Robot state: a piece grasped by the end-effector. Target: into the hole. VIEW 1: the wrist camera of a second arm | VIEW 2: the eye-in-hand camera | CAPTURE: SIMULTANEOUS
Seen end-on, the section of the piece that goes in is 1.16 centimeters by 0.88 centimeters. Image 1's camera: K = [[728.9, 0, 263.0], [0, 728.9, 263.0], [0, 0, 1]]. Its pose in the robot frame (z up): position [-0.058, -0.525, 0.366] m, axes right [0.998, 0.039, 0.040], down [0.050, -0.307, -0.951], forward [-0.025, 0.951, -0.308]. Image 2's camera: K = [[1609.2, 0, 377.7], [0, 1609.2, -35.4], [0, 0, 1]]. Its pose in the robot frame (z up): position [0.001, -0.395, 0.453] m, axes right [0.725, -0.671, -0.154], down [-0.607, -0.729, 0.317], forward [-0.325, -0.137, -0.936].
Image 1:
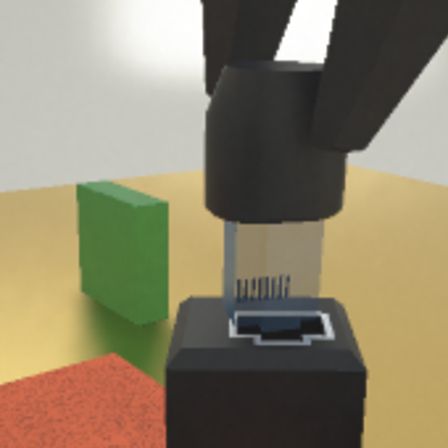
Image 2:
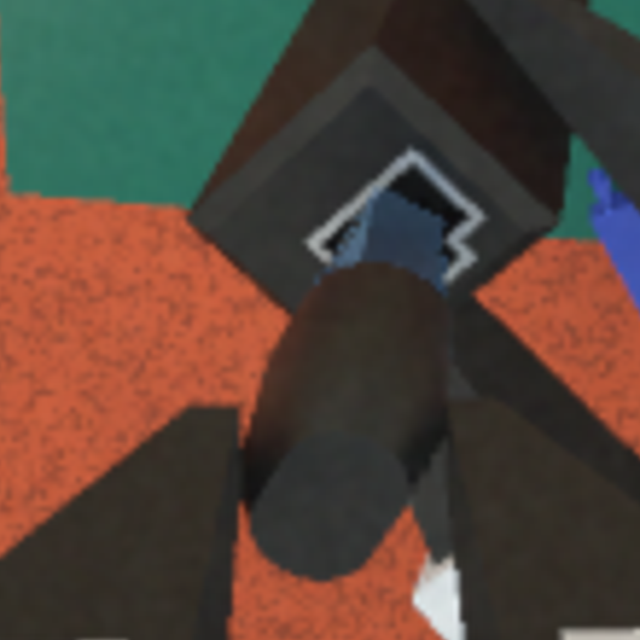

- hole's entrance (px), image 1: [280, 324]
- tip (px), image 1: [269, 313]
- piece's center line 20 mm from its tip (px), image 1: [275, 171]
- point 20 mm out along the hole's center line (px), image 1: [284, 181]
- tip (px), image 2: [379, 250]
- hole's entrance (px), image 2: [394, 230]
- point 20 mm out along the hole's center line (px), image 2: [352, 356]
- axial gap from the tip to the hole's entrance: 1.7 mm
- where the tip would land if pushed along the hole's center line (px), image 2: [382, 240]
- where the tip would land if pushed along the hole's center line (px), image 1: [269, 324]

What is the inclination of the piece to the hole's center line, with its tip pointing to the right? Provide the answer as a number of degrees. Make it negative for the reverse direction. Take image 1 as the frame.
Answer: -1

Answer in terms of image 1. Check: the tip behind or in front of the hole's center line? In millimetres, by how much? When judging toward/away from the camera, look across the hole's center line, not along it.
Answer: 0.1 mm in front

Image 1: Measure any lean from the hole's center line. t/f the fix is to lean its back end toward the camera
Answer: false

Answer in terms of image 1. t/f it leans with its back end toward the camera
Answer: true

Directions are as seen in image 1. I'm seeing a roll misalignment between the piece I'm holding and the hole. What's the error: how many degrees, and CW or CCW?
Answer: 15° CCW

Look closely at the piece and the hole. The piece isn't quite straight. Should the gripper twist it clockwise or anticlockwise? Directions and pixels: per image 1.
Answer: clockwise

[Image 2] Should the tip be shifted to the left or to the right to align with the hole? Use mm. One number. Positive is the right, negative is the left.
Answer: 0.7
